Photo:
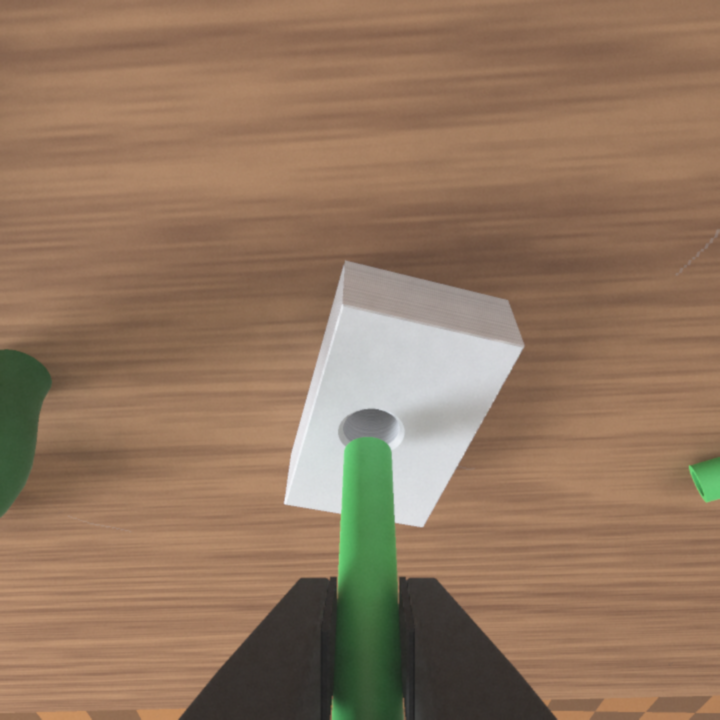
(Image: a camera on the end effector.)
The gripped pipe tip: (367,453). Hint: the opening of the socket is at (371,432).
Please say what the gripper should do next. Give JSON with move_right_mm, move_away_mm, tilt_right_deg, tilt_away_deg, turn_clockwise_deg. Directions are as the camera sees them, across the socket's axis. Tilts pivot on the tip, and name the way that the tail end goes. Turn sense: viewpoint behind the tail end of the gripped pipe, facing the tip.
{"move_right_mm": 0.8, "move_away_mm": -0.7, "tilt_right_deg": 0, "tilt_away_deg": 0, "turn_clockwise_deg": 0}
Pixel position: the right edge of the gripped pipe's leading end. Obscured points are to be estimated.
(391,453)
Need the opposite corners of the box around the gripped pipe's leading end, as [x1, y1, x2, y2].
[343, 436, 391, 469]
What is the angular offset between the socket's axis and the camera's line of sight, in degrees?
46 degrees
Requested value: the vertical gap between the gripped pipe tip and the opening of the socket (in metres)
0.006 m
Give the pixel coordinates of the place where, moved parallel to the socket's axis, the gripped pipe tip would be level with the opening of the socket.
(367,434)
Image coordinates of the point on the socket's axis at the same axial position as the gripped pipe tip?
(371,451)
